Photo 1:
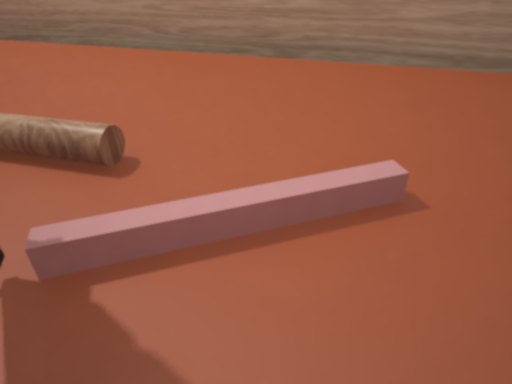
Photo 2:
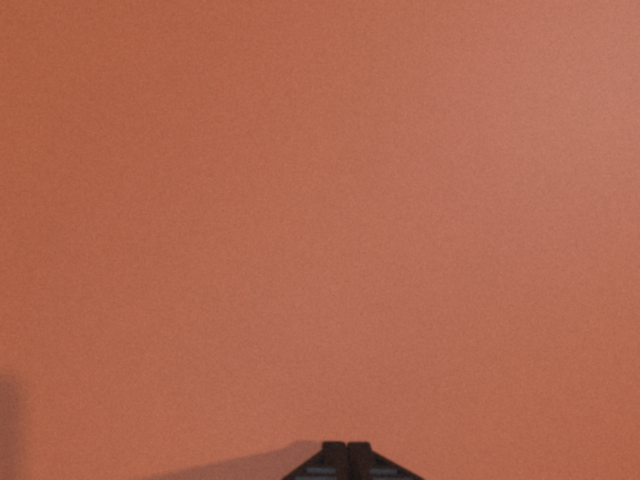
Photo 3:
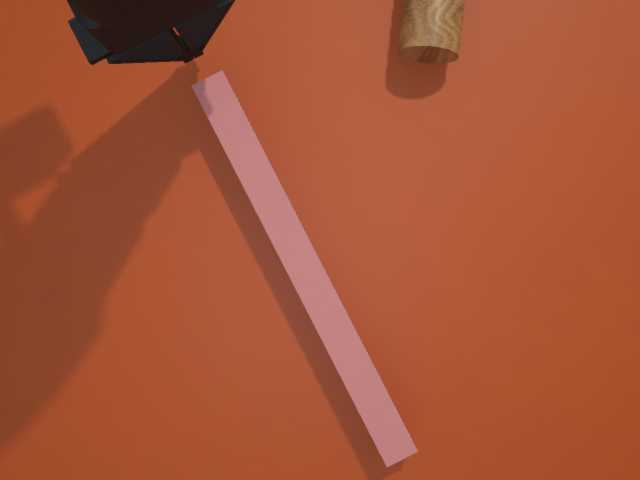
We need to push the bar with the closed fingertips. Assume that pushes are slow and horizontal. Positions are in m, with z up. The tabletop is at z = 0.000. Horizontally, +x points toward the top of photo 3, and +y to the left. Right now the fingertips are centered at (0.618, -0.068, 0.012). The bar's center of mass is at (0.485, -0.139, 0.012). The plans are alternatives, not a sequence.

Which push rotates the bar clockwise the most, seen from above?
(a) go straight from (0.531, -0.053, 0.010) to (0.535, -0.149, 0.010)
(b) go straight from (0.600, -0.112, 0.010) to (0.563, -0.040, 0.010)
(a)

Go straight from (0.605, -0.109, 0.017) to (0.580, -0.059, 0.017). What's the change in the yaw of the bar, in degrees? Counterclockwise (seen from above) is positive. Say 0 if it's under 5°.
15

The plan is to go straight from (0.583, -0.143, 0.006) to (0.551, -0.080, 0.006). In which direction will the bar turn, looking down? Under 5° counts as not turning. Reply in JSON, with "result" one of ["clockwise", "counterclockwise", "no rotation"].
{"result": "counterclockwise"}

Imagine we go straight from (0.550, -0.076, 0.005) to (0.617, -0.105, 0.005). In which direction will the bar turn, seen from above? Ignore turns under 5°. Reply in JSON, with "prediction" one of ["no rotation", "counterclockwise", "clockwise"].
{"prediction": "clockwise"}

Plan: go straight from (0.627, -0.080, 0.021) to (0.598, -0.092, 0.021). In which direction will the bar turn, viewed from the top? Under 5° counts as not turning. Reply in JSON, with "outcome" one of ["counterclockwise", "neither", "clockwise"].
{"outcome": "neither"}

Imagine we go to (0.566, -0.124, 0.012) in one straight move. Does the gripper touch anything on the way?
Yes.

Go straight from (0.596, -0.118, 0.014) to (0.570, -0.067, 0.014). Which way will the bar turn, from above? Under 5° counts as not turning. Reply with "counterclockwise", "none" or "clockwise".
counterclockwise

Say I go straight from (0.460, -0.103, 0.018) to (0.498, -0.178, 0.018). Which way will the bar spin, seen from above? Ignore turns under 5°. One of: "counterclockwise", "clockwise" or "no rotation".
counterclockwise

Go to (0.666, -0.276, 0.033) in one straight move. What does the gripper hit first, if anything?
The rod

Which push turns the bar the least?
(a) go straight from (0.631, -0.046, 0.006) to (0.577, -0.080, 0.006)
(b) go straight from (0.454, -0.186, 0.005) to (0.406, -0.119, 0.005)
(a)
